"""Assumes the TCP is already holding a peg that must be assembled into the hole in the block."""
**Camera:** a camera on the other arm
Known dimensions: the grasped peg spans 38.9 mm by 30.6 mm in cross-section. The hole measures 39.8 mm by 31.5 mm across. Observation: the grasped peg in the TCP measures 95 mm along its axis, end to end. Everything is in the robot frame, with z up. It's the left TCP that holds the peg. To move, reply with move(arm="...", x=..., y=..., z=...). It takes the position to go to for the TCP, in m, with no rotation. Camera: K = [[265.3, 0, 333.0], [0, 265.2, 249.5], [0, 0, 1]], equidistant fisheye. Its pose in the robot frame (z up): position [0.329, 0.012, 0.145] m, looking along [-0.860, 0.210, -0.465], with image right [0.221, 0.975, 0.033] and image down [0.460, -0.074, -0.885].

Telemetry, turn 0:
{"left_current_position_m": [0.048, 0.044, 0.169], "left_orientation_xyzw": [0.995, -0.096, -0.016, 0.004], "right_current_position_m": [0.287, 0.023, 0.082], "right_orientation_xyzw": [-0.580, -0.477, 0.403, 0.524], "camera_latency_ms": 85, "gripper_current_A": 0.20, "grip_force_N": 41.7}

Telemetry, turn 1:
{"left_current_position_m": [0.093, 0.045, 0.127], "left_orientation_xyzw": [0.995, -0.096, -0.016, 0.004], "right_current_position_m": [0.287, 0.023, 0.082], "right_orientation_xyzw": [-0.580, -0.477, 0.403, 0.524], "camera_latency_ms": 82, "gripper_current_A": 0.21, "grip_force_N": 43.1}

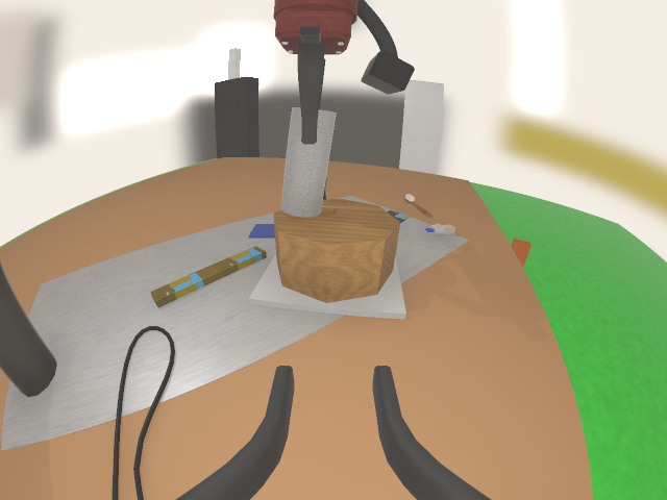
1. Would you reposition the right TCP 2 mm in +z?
move(arm="right", x=0.287, y=0.023, z=0.084)
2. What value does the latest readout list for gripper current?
0.21 A
